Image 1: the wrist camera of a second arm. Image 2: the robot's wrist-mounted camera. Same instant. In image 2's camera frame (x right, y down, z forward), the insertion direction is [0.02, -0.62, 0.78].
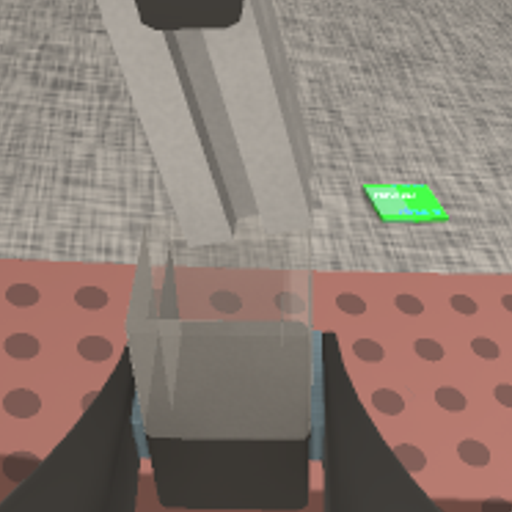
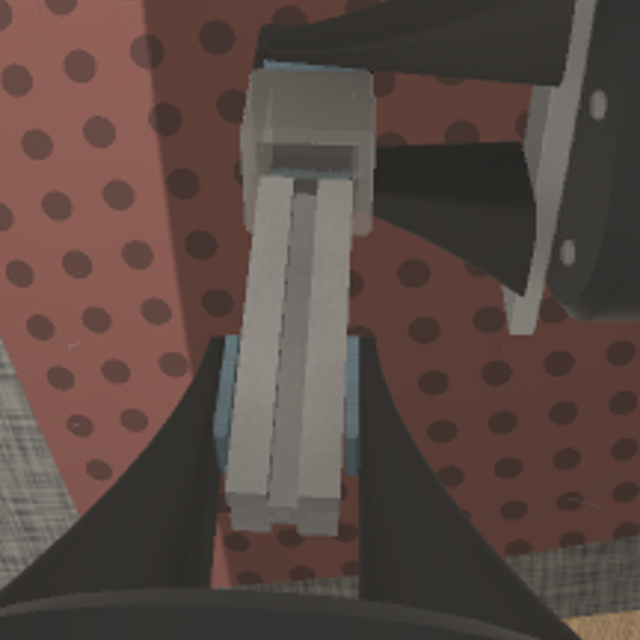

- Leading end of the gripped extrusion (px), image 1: [253, 199]
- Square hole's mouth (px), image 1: [223, 271]
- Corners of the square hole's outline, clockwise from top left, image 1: [169, 233], [283, 233], [282, 314], [156, 313]
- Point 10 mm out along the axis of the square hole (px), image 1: [219, 212]
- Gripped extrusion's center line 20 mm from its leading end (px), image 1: [208, 58]
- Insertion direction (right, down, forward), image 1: [0.00, 0.80, 0.60]
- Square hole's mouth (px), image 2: [307, 184]
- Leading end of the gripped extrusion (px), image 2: [306, 207]
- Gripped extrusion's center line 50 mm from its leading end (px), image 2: [285, 489]
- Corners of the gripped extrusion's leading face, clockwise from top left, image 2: [259, 176], [353, 180], [349, 236], [263, 232]
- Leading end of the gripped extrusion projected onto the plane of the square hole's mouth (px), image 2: [309, 164]
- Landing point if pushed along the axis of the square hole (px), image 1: [256, 273]

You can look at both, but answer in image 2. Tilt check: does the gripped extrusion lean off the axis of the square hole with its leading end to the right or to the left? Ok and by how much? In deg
Right, 0.4°

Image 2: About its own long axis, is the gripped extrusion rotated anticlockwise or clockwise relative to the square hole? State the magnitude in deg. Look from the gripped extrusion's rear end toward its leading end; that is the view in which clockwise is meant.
Clockwise, 1.0°

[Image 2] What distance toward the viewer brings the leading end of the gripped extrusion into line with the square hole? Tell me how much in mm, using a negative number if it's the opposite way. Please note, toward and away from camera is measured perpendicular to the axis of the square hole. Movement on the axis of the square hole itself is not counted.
-4.4

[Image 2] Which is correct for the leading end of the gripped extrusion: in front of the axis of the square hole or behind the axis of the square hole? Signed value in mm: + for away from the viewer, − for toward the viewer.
-4.4

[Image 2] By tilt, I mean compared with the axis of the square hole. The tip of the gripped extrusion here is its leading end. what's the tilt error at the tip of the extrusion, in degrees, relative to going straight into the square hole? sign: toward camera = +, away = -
+13.1°

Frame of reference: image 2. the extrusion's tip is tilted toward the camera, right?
yes

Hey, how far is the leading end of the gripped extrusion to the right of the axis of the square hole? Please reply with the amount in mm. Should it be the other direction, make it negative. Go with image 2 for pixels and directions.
0.0
